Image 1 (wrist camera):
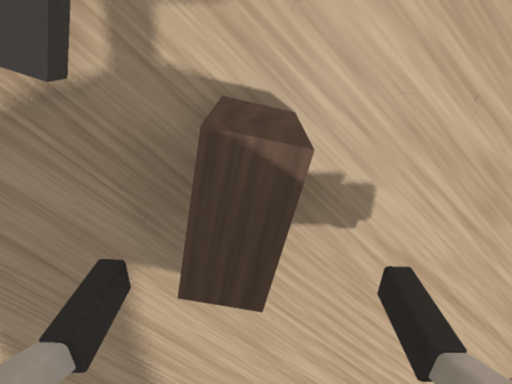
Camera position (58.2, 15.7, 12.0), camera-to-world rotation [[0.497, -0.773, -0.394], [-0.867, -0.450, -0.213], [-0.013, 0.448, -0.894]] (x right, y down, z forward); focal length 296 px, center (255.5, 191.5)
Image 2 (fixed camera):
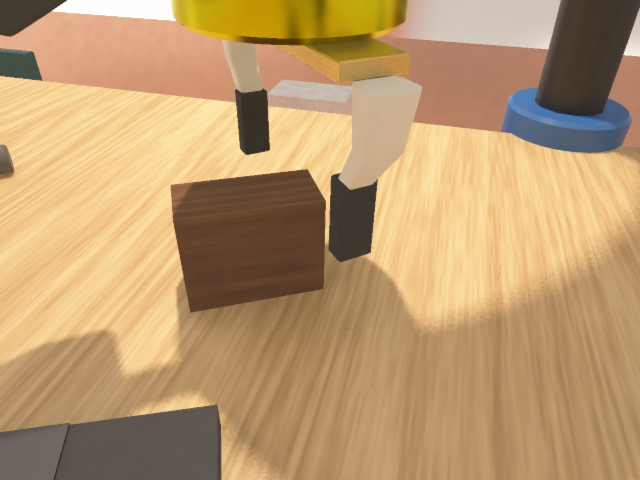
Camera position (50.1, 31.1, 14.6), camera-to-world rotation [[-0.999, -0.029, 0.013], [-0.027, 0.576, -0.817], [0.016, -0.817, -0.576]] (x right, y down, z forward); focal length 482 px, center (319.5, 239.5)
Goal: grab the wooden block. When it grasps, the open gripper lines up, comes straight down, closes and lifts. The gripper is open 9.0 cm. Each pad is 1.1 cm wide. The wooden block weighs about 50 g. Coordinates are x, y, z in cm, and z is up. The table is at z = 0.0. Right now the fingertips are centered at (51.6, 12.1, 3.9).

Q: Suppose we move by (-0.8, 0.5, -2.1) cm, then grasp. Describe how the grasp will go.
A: It's held firmly, and lifts cleanly.

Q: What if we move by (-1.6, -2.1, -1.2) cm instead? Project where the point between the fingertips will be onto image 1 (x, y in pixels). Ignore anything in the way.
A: (278, 301)

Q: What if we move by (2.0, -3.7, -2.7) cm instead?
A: (351, 237)

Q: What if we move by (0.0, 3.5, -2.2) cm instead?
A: (179, 205)
